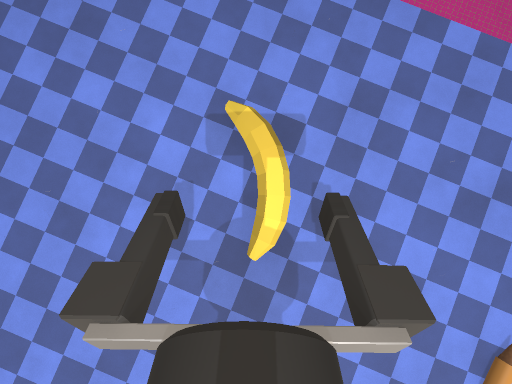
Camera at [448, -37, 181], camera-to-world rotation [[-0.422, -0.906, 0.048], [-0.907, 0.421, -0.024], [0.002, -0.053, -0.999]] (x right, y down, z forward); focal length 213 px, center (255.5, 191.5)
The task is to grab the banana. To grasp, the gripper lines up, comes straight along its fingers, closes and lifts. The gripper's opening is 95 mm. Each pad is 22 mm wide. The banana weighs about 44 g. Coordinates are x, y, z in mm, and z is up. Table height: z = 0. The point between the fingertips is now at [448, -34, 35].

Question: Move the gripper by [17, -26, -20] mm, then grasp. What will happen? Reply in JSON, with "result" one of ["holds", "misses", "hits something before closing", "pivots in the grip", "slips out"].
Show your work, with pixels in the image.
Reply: Open fingertips: [212, 169] and [334, 171]
Their height above the table: 15 mm
Way in: clear.
The fingers overlap it by 21 mm from their tips.
Width at the pads: 25 mm
Once gripped, the pads press on it about 5° from head-on.
Weight: about 44 g
Center of mass: [264, 174]
The pads can hold that.
Answer: {"result": "holds"}

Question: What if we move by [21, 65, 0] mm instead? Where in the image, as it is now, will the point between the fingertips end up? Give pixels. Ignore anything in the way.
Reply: [151, 216]

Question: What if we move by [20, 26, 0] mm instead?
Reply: [205, 194]
